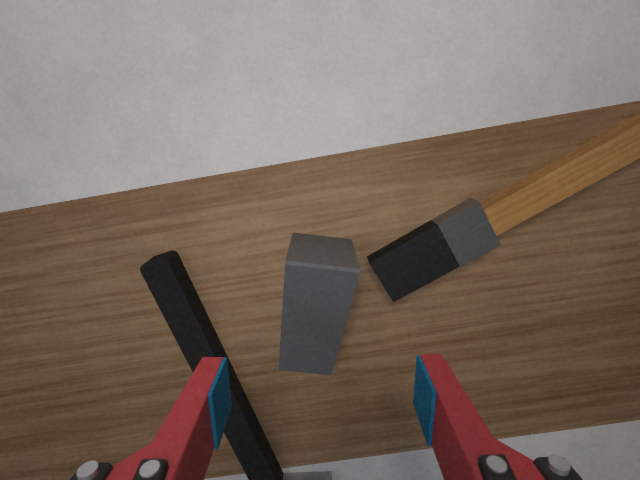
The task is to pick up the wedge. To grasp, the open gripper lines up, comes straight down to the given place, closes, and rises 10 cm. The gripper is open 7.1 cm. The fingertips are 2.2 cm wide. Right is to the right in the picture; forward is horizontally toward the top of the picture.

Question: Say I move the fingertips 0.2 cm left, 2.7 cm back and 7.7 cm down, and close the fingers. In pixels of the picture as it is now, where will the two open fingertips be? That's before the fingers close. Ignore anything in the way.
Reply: (259, 334) and (375, 332)

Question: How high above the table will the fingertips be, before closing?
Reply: 1.9 cm

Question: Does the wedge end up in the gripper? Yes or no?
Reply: Yes

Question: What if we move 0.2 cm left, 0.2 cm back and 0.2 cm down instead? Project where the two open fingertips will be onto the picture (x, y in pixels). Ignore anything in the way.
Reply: (227, 382) and (408, 380)

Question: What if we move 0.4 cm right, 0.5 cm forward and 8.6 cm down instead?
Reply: (268, 280) and (385, 278)
